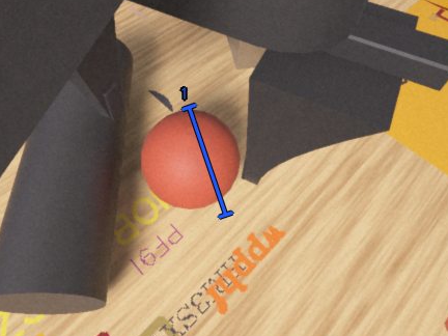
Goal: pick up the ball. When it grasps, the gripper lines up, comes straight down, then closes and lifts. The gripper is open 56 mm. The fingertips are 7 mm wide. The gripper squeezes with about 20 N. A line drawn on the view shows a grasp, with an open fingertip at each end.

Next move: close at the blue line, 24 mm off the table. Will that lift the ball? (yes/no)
yes
